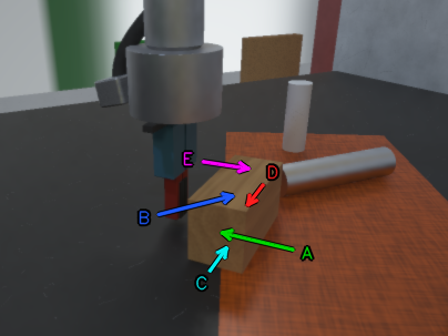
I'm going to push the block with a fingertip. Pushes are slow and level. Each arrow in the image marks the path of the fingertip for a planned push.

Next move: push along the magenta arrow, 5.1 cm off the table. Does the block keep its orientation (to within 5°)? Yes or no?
No
